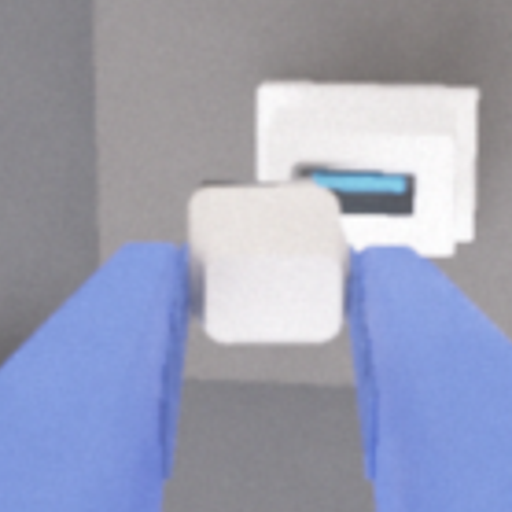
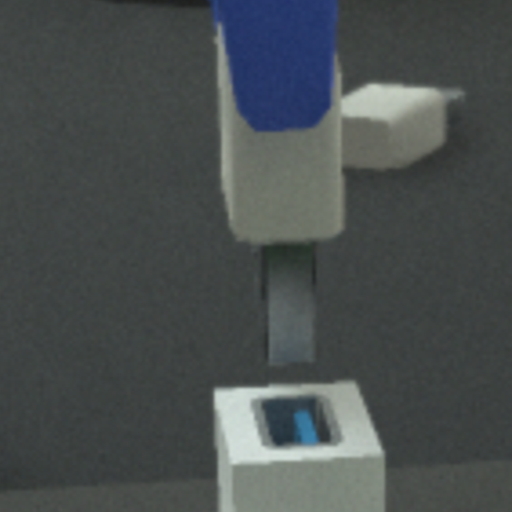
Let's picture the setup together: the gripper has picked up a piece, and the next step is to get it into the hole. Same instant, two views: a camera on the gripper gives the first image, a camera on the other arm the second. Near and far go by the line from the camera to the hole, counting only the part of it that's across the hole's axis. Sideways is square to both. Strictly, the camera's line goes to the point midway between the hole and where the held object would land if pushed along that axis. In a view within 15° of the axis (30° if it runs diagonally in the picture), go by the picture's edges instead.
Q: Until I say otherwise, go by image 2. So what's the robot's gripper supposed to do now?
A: Swing the piece's rear end 10 deg further from the camera, pivoting on its tip. Shift the piece 0.07 cm to the right and 1.01 cm nearer to the camera. Then push it straight in.

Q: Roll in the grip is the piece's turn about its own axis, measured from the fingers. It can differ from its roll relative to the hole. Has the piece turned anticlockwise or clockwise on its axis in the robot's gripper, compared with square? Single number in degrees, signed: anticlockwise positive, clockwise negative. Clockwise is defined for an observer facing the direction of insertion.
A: 0
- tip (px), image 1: (257, 200)
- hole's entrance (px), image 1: (357, 193)
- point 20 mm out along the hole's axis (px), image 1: (341, 246)
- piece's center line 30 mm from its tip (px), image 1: (272, 290)
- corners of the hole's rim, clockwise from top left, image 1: (298, 167), (417, 171), (416, 219), (298, 214)
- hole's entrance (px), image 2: (296, 421)
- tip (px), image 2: (285, 333)
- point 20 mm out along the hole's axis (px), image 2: (287, 197)
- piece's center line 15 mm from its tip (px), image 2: (281, 179)
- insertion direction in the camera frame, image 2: [-0.01, 0.92, 0.39]
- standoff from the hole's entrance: 0.50 cm
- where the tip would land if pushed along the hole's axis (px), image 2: (287, 386)
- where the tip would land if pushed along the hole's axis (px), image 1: (263, 188)
